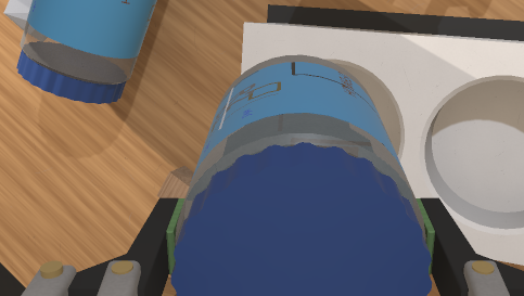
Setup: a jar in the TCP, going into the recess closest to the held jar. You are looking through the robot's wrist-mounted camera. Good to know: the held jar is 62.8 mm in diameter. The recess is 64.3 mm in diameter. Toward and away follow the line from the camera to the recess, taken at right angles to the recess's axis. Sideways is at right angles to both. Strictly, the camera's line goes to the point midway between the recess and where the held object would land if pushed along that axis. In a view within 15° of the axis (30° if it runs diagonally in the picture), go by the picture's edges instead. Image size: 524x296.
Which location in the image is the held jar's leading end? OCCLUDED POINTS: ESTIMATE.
[296, 134]

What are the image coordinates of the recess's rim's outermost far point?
[274, 163]

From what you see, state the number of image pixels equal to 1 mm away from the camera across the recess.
2.1

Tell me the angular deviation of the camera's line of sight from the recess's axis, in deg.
19

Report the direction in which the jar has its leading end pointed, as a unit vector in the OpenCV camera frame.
[0.00, -0.32, 0.95]

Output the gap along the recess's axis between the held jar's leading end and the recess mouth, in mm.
51.5

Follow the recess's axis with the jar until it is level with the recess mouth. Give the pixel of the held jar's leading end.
[333, 116]

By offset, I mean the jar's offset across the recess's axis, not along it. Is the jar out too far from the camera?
No

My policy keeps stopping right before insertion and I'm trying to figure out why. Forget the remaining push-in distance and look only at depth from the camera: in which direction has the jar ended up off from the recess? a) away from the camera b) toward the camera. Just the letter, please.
b

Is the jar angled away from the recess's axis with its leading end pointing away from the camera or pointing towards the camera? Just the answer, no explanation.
Away

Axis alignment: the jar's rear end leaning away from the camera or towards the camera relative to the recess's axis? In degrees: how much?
12 degrees towards

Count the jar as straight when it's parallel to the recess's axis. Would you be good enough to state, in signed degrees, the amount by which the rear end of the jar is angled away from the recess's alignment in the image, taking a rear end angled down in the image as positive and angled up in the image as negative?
+19°

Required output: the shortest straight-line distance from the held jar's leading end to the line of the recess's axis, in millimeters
8.1
